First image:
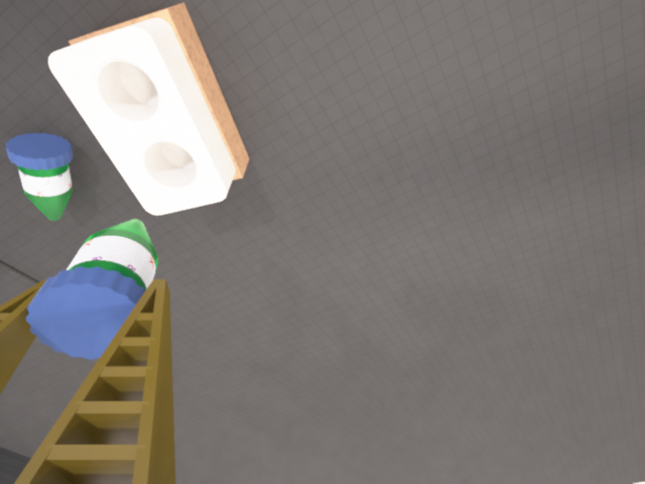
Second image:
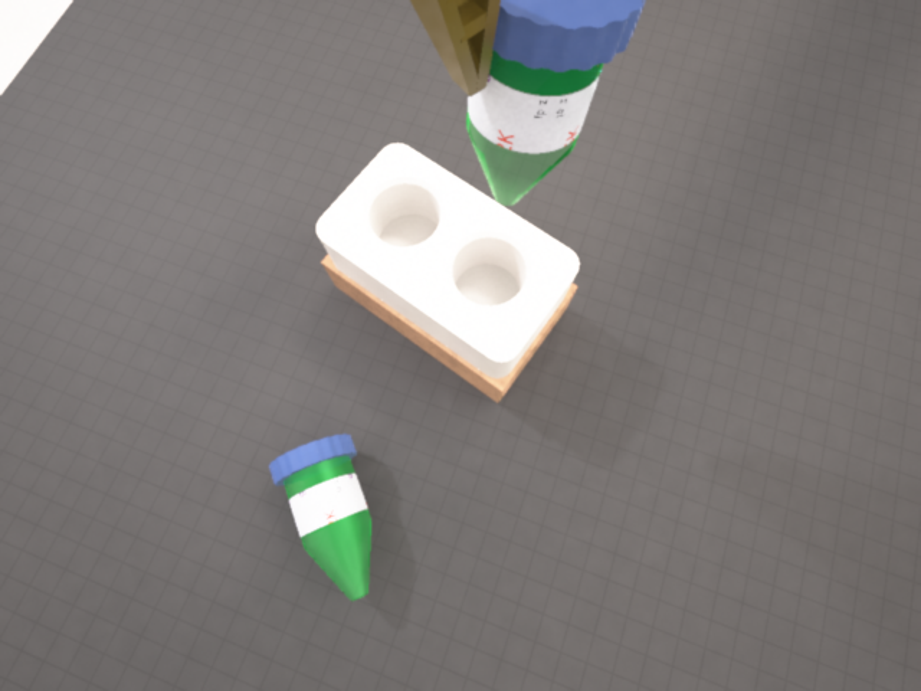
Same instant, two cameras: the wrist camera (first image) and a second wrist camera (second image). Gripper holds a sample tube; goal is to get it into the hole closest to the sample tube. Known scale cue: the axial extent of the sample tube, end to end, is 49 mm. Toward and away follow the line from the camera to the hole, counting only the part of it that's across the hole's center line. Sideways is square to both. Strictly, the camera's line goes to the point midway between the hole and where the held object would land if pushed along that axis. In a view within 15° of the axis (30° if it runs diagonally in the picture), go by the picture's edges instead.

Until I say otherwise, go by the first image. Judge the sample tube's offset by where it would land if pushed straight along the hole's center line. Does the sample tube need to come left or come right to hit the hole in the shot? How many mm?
Left, 2.1 mm

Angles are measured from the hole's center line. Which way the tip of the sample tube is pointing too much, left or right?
It points too much to the left.

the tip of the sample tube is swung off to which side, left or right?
left

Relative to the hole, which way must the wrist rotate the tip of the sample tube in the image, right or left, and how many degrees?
Right, 5 degrees

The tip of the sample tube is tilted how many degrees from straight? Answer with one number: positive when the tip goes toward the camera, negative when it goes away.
-10°

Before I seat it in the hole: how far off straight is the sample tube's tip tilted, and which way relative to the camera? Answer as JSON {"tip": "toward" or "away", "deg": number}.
{"tip": "away", "deg": 10}

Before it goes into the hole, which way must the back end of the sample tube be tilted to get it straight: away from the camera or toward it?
The back end must be tilted 10° away from the camera.

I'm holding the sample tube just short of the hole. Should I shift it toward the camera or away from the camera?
I should shift it toward the camera.

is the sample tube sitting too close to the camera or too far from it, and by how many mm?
too far from the camera, 0.8 mm

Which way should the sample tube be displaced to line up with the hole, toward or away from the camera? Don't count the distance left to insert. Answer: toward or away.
toward
